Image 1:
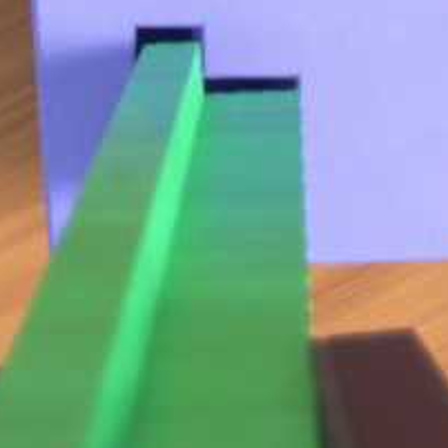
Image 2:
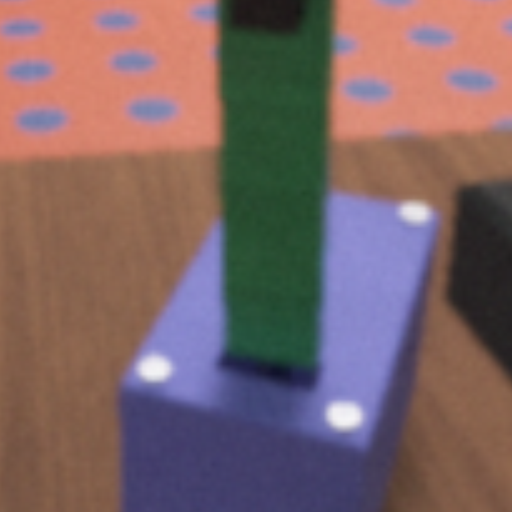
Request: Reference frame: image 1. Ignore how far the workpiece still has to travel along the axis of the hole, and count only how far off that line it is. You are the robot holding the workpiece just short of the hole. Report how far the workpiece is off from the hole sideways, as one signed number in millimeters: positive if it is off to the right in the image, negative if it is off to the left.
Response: +1.0 mm
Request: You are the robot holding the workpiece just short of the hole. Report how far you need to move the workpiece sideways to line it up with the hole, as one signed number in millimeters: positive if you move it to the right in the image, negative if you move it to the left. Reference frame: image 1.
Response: -1.0 mm
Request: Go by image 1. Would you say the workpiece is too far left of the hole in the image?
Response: No
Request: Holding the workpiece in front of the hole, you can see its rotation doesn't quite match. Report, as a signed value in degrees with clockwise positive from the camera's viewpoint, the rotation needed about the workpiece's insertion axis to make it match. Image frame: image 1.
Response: +4 degrees
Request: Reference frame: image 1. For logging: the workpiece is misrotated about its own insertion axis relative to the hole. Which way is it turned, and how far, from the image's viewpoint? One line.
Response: counterclockwise 4 degrees
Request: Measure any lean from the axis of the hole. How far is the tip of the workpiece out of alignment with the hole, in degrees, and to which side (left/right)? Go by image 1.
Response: 6 degrees, right
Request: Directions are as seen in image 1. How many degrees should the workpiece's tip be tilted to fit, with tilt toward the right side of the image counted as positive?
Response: -6°
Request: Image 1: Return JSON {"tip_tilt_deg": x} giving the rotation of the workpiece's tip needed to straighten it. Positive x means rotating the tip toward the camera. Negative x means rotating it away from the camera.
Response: {"tip_tilt_deg": 2}
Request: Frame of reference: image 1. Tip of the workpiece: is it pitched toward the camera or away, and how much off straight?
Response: Away, 2°
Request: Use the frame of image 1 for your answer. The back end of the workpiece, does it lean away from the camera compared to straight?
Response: No
